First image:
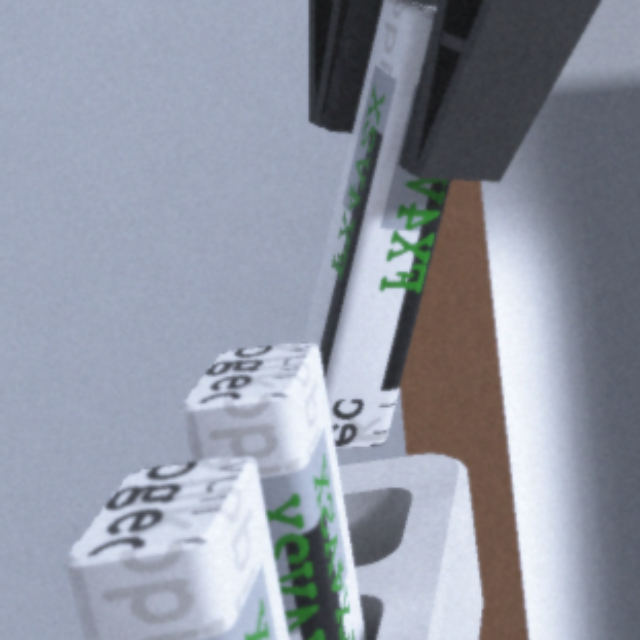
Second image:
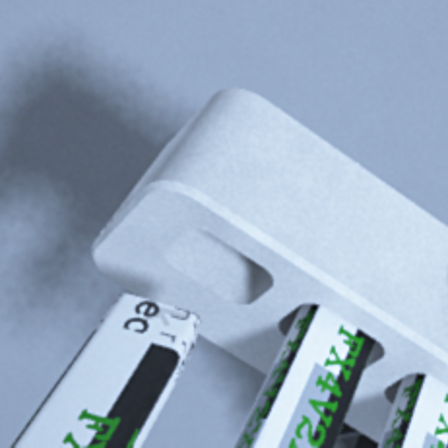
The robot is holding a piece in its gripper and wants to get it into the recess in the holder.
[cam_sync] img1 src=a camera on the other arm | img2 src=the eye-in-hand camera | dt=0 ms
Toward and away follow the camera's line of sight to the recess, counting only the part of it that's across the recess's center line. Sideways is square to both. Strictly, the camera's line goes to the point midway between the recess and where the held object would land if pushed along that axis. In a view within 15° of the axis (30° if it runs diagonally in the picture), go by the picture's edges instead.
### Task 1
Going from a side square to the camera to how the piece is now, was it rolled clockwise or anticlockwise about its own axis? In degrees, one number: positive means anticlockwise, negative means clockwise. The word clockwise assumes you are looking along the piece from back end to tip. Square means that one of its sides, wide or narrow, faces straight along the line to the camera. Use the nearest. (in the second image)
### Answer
+13.8
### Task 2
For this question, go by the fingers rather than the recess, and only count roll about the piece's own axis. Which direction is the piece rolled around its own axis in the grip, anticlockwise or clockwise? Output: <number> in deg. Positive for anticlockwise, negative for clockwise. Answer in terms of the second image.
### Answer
-17.7
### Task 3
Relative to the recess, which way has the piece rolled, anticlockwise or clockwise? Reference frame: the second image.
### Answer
Anticlockwise
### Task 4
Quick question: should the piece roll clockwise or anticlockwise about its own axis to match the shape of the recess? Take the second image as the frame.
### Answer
Clockwise
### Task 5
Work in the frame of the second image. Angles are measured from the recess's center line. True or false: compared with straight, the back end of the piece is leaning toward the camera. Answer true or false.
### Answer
true
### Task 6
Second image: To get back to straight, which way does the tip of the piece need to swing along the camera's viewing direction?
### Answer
Toward the camera
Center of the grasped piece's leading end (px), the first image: (336, 426)
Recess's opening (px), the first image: (348, 529)
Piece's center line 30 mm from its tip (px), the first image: (384, 229)
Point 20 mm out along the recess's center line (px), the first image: (327, 404)
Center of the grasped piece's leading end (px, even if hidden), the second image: (155, 324)
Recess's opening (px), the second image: (218, 267)
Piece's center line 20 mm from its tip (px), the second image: (97, 417)
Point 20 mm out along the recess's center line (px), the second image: (159, 366)
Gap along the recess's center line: 14.3 mm
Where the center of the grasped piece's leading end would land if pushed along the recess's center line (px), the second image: (198, 256)
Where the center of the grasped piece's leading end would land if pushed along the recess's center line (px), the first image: (350, 513)
